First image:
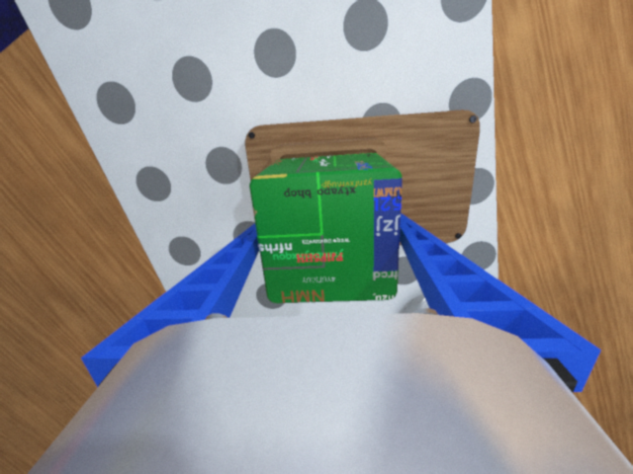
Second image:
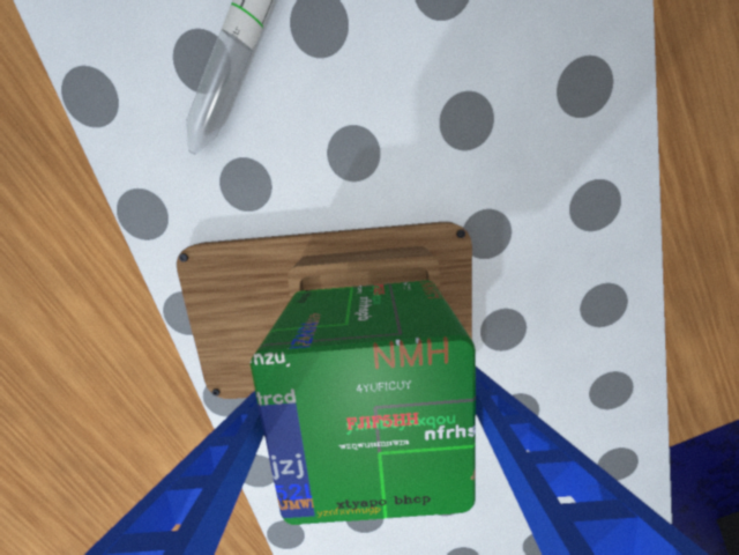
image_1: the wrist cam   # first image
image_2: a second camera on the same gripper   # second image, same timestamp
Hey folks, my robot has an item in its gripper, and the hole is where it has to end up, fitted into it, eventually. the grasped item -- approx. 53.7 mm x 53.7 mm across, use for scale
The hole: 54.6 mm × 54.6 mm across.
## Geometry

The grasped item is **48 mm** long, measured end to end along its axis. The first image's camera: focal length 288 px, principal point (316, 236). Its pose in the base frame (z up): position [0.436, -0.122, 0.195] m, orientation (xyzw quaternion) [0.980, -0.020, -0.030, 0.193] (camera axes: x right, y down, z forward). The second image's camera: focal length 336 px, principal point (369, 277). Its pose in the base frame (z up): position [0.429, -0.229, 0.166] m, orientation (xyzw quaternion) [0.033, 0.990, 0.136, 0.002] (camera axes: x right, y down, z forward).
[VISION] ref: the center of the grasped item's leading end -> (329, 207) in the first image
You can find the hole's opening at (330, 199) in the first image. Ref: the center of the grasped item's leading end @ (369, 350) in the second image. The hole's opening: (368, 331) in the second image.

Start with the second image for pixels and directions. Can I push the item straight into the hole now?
Yes. It's lined up and straight, so push it straight in.
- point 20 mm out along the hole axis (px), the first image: (329, 209)
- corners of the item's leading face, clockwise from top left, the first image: (275, 161), (379, 154), (378, 249), (286, 253)
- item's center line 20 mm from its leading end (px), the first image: (328, 220)
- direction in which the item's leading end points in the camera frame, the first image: [0.05, -0.38, 0.92]
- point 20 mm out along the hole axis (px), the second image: (368, 354)
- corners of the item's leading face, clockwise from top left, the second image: (293, 293), (433, 281), (438, 402), (312, 412)
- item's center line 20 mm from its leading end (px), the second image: (369, 379)
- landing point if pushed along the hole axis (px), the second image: (369, 332)
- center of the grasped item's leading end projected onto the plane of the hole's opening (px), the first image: (329, 199)

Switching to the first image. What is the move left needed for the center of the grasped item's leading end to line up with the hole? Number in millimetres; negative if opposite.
-0.3

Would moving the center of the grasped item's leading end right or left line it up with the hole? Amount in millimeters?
0.3 mm right
